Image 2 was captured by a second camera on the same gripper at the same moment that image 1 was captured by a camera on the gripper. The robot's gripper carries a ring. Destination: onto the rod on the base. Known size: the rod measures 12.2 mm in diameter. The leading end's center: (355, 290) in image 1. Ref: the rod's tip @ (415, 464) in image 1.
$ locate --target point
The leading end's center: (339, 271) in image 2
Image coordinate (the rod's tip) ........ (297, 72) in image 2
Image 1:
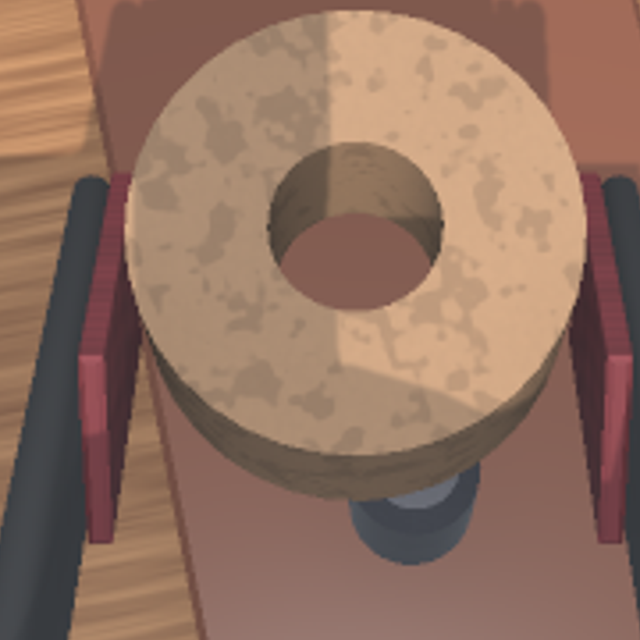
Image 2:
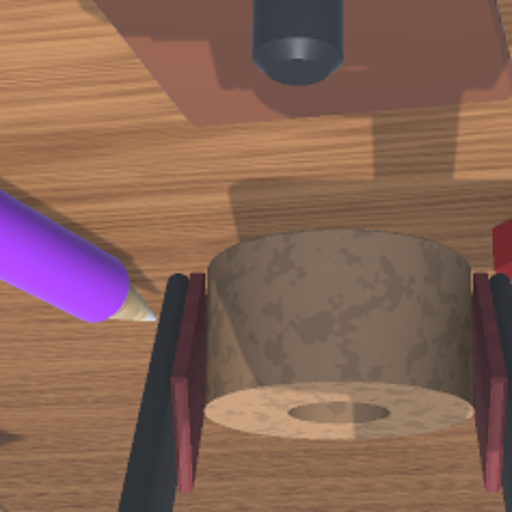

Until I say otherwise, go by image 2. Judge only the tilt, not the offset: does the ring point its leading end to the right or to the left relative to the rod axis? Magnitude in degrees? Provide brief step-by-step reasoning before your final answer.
Leading end at (339, 271)
10 mm back along its center line: (339, 343)
If it were straight, that would be at (339, 343)
The difference has a component of 0.0 px to the right
At about 7.53 px/mm, that's 0.0 / 7.53 = 0.0 mm
Its back end leans asin(0.0 / 10) = 0° that way
Answer: 0 degrees
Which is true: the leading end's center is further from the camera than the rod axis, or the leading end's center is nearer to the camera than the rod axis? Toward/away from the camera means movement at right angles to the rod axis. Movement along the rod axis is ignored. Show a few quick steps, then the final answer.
Leading end at (339, 271), rod at (297, 72)
Gap along the axis ≈ 24.2 mm
Pushed straight on, it lands at (339, 103)
Its miss has a component of 30.9 px further from the camera
Scale that way ≈ 3.12 px/mm
Offset = 30.9 / 3.12 = 9.9 mm
Answer: further
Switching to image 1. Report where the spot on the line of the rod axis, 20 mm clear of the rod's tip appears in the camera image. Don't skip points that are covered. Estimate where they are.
(420, 418)
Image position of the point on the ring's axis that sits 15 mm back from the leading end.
(355, 241)
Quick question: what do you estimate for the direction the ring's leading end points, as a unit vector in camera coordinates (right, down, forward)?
[0.00, 0.35, 0.94]
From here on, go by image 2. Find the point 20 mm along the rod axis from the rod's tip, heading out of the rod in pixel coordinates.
(296, 216)
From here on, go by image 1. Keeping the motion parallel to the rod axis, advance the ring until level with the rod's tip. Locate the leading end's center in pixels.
(355, 357)
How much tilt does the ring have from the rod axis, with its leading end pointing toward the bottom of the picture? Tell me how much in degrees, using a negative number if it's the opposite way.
0
